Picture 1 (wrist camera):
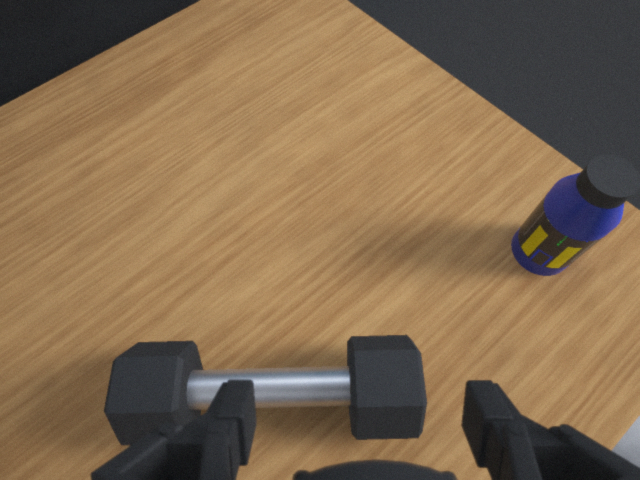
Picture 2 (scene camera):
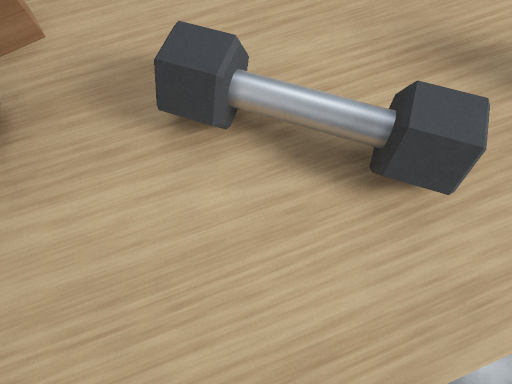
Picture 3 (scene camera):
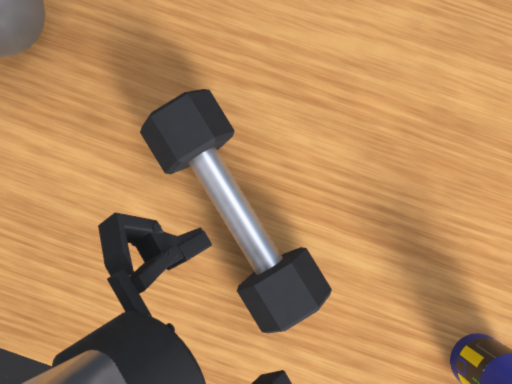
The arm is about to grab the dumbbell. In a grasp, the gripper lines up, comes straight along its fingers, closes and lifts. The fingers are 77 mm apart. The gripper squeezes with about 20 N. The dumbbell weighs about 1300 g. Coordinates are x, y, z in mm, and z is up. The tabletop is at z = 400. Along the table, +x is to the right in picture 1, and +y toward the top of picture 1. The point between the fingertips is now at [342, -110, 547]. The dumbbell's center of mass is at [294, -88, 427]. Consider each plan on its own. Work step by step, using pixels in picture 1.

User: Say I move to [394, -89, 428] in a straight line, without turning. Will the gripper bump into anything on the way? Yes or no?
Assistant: Path of the gripper's tip: [358, 403] to [429, 389]
Height above the table: 147 mm to 28 mm
After 103 mm, a finger hits the dumbbell at [351, 396].
Answer: Yes

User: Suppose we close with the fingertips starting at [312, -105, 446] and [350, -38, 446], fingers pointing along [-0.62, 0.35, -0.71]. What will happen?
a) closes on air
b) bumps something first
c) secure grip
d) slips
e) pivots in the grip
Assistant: Open fingertips: [297, 414] and [358, 303]
Their height above the table: 46 mm
Way in: clear.
The fingers overlap it by 21 mm from their tips.
They meet a corner or a slope.
That's too steep for friction to hold.
Answer: d
